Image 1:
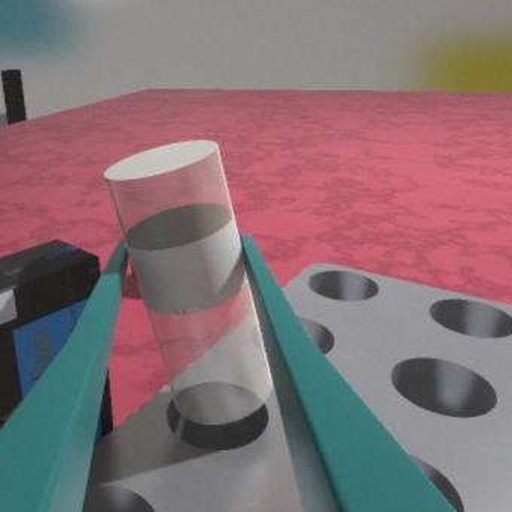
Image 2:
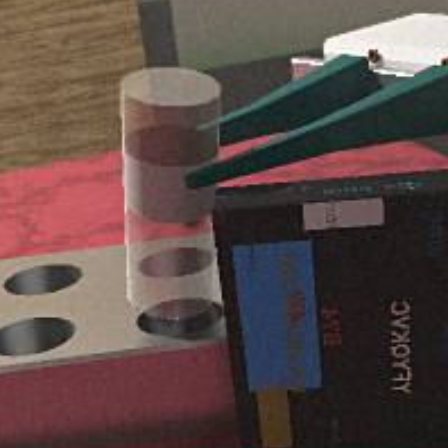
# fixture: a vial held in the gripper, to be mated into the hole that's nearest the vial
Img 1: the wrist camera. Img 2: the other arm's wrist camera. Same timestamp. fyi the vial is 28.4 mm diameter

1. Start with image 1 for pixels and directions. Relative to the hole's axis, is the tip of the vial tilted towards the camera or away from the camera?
Away
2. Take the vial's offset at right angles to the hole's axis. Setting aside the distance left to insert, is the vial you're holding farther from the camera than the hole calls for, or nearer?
Farther
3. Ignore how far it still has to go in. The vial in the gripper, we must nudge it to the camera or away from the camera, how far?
To the camera, 1.2 mm.
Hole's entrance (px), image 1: (217, 413)
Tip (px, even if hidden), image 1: (223, 391)
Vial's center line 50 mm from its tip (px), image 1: (180, 234)
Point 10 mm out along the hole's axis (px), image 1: (217, 384)
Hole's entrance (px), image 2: (180, 316)
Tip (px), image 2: (171, 297)
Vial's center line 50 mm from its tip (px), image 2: (171, 154)
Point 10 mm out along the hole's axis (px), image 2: (175, 288)
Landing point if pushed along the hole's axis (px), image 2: (174, 316)
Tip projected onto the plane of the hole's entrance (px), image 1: (223, 410)
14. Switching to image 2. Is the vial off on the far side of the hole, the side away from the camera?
Yes
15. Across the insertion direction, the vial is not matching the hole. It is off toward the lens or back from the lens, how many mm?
Back from the lens, 0.9 mm.
